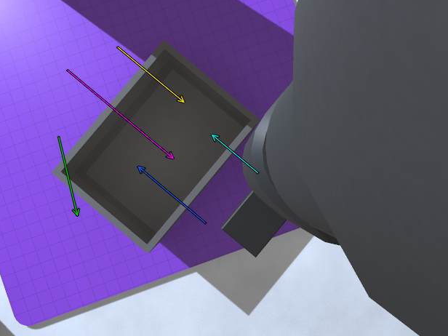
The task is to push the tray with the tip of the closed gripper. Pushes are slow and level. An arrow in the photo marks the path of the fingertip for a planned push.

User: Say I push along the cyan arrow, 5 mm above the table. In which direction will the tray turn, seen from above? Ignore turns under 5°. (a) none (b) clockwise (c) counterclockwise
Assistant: c
